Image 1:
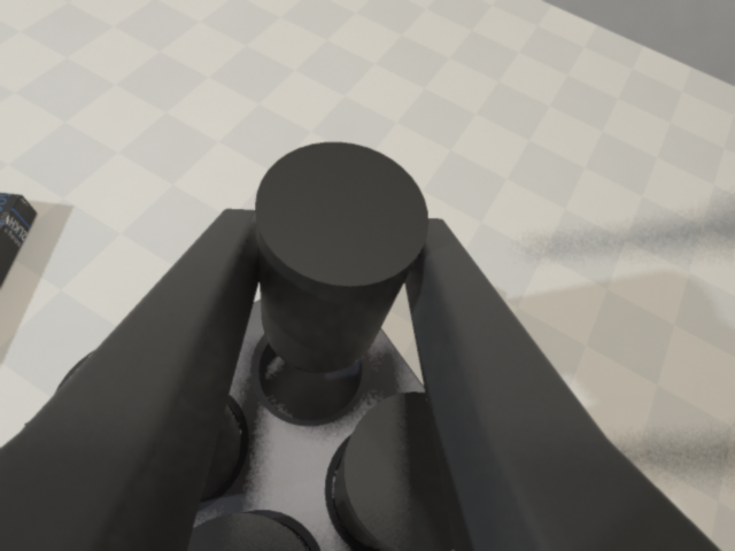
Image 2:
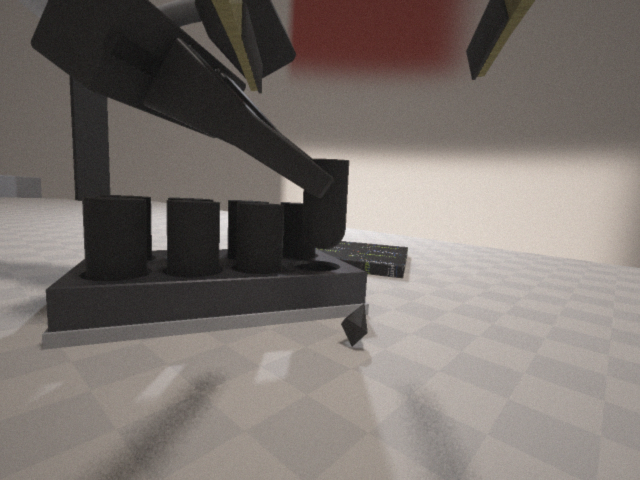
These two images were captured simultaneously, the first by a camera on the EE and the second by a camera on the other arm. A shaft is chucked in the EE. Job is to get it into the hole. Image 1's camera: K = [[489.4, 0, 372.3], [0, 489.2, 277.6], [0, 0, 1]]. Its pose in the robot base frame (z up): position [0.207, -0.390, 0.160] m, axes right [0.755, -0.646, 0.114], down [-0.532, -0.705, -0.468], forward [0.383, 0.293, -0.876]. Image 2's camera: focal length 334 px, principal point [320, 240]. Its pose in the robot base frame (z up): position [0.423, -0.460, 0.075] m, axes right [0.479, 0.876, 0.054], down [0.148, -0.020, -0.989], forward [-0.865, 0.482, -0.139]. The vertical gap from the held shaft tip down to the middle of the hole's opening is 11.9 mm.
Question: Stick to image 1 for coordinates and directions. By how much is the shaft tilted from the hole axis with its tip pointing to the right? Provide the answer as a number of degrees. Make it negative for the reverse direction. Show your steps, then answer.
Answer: Tip at [317, 334]
50 mm back along its center line: [339, 230]
If it were straight, that would be at [321, 227]
The difference has a component of 18.4 px to the right
At about 5.84 px/mm, that's 18.4 / 5.84 = 3.2 mm
Its top leans asin(3.2 / 50) = 4° that way, so its tip points to the left
Final answer: -4
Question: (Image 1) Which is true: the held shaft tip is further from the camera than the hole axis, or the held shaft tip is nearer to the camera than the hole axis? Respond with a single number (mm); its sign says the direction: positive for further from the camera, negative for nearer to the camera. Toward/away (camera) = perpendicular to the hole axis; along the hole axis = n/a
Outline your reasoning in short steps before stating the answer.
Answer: Image 1: tip at [317, 334], hole at [311, 365]
Image 2: tip at [323, 248], hole at [315, 265]
Let g be the gap along the axis, d the offset away from image 1's camera, and s the offset to the right in image 1
s ≈ 1.4 mm
In image 1 it looks 8.1 mm out along the axis: 0.31 g + 0.95 d - 0.02 s = 8.1
In image 2 it looks 11.1 mm out along the axis: 0.98 g - 0.04 d - 0.21 s = 11.1
Solving: g = 11.8 mm, d = 4.7 mm
Final answer: 4.7
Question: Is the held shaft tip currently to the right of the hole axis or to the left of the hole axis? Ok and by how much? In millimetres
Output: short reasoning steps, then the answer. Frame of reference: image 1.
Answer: Tip at [317, 334], hole at [311, 365]
Gap along the axis ≈ 11.9 mm
Pushed straight in, it lands at [316, 349]
Its miss has a component of 5.0 px to the right
Scale that way ≈ 3.6 px/mm
Offset = 5.0 / 3.6 = 1.4 mm
Final answer: 1.4 mm right
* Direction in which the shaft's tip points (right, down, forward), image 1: [-0.18, 0.46, 0.87]
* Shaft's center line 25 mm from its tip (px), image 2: [324, 210]
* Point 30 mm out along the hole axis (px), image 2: [318, 220]
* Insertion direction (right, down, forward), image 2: [-0.05, 0.99, 0.14]
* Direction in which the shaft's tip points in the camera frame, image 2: [-0.04, 0.98, 0.20]
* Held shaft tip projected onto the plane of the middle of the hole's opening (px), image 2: [322, 266]
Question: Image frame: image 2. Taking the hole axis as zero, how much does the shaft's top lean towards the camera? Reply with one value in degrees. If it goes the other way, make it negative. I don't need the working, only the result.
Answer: 3
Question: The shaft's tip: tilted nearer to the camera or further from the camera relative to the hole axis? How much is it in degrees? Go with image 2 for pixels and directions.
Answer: 3 deg further
